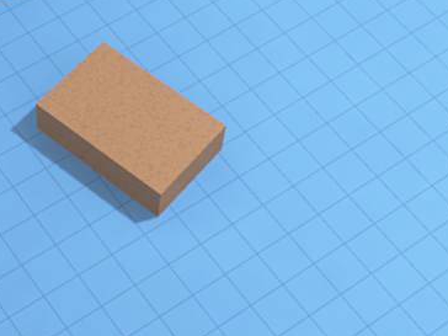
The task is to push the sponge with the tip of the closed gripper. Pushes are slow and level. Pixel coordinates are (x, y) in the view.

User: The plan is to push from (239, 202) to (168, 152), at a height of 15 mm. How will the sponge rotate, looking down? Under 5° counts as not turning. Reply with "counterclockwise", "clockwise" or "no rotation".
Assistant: no rotation
